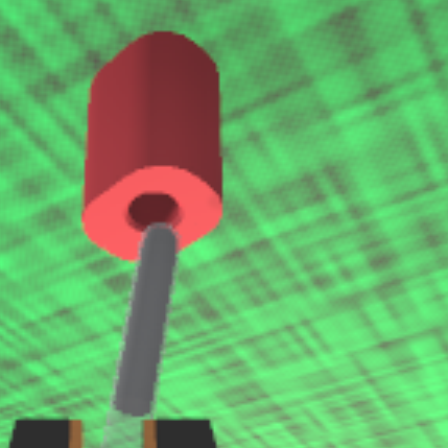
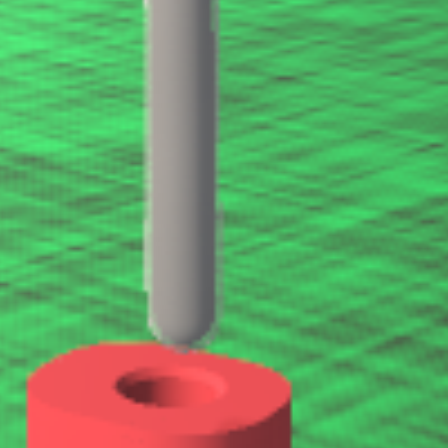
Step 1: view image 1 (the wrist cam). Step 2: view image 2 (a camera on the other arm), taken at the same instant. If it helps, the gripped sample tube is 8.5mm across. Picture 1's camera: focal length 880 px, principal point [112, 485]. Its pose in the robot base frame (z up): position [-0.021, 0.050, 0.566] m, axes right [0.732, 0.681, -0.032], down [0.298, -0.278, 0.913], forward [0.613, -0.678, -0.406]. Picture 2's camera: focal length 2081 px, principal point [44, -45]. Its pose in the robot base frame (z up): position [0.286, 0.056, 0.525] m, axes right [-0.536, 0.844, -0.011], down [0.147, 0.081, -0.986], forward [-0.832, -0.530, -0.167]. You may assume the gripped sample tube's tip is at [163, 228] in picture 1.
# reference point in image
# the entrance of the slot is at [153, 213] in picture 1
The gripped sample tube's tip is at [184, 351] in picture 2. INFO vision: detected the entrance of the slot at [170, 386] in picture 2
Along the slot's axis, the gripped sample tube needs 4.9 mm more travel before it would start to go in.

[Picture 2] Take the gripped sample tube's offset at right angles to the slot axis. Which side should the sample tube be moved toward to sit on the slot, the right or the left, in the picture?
left
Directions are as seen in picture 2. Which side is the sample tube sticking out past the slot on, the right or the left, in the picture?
right
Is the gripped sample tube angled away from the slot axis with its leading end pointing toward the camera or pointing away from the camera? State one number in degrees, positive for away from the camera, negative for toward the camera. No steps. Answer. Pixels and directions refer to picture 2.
-7
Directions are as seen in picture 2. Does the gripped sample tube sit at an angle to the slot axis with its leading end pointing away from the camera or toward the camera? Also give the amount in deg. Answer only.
Toward, 7°
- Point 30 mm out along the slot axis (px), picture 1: [151, 331]
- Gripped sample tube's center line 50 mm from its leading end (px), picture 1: [127, 434]
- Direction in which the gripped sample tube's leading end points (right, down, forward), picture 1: [0.16, -0.89, 0.42]
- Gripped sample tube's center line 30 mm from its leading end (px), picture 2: [182, 91]
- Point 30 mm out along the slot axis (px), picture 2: [170, 135]
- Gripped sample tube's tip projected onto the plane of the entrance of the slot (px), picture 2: [184, 391]
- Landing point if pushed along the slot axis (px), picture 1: [163, 210]
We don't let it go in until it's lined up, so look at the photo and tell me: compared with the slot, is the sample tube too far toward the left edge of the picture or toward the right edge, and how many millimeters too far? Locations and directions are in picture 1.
Toward the right edge, 2.0 mm
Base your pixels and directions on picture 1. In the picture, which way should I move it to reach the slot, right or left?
left
